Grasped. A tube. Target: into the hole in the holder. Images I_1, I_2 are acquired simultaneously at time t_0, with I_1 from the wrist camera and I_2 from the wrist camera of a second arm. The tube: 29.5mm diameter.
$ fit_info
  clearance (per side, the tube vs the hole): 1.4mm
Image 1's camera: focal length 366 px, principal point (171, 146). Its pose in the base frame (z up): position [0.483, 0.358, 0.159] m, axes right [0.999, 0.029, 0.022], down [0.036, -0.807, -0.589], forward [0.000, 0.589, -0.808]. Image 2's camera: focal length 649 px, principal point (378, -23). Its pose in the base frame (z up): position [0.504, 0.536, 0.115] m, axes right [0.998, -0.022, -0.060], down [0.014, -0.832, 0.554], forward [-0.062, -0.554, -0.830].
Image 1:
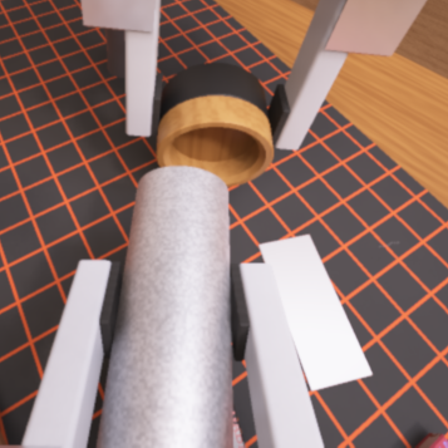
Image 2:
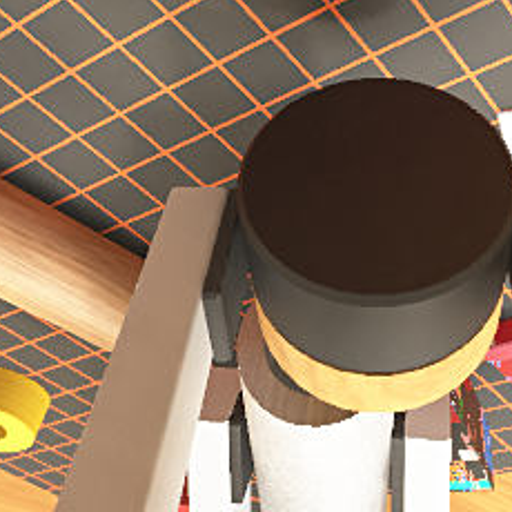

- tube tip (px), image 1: (182, 192)
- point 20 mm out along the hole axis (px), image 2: (379, 342)
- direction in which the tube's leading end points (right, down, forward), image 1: [0.08, -0.78, 0.62]
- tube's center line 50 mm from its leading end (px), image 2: (323, 463)
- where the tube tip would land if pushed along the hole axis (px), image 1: (183, 154)
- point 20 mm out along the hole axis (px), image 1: (215, 210)
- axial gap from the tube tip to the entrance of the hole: 15.2 mm
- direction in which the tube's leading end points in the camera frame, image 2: [0.03, -0.85, -0.52]
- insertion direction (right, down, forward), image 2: [-0.01, -0.84, -0.55]
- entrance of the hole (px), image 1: (213, 159)
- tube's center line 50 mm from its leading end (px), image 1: (170, 370)
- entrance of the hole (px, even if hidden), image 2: (379, 280)
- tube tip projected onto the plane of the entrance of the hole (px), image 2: (314, 289)
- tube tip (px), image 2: (319, 337)
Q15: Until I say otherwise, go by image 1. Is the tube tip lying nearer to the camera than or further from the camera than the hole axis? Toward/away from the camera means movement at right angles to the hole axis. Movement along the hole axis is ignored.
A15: nearer
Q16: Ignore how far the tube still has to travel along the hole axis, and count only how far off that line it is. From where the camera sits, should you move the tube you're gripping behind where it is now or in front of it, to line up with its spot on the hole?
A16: Behind
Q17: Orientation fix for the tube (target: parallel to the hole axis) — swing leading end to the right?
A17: no
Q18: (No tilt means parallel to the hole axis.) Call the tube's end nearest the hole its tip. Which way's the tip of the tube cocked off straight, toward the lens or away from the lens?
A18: Away
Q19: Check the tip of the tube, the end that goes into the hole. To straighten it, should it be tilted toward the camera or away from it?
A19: Toward the camera
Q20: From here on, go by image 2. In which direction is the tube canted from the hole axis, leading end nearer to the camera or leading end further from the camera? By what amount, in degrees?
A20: further, 1.2°
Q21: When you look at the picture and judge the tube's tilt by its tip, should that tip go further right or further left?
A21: The tip should go further left.
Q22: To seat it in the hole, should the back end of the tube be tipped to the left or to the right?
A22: right
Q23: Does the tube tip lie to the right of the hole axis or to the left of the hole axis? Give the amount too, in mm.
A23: left, 11.1 mm
